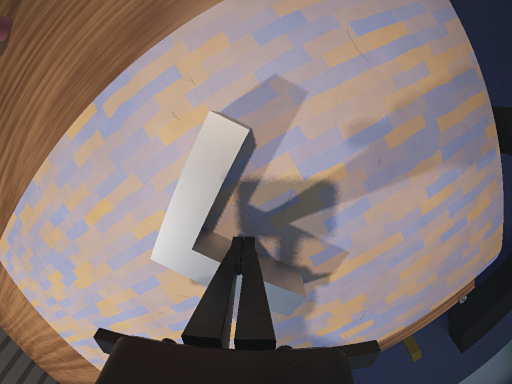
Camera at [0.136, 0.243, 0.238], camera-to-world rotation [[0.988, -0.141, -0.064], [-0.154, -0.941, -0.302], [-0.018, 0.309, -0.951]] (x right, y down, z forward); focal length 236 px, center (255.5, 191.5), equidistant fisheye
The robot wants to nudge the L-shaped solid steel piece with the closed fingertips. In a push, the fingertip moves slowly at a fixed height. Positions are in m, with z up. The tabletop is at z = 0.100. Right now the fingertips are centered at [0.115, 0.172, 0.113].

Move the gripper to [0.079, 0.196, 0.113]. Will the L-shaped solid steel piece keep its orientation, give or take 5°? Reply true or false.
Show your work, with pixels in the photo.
The push goes from [243, 242] to [177, 213].
In the photo, it goes mostly left.
The center of mass is at [220, 233].
The push's line passes through the center of mass.
Pushing left, through the center of mass, slides it with almost no turn.
Answer: true
